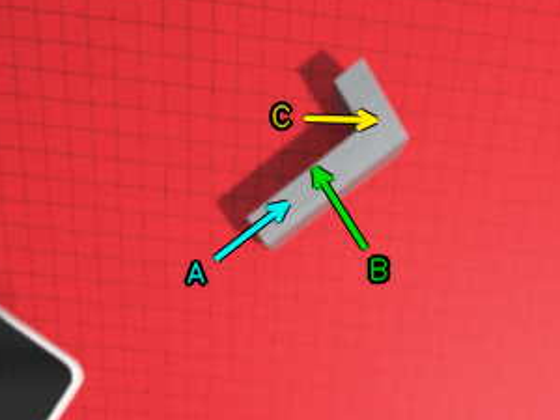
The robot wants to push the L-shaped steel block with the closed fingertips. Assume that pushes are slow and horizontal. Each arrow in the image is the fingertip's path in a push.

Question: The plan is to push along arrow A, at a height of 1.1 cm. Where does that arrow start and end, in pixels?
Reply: From (216, 258) to (285, 204)

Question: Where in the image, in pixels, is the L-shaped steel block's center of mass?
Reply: (333, 167)

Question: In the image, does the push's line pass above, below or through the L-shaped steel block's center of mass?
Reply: Through it

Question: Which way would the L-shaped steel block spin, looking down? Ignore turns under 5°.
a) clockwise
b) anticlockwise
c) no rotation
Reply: c
